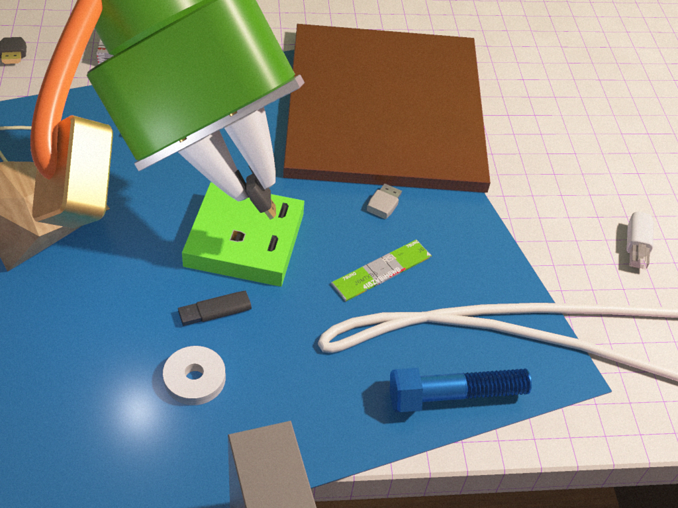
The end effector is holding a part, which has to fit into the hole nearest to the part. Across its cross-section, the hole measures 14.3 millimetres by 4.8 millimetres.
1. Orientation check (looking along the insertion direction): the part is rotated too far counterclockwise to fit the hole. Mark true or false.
True
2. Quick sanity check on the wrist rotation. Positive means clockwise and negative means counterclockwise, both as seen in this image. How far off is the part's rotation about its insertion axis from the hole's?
-18.2°
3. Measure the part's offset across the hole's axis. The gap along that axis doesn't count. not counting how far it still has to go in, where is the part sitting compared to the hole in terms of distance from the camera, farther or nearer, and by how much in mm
nearer, 7 mm
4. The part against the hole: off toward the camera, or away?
toward the camera
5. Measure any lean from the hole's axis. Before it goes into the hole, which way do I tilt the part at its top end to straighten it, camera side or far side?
Camera side
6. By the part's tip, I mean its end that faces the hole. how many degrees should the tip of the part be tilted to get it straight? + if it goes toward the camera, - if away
-8.9°
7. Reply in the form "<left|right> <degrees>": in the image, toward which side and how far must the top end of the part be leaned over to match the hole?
right 32.2
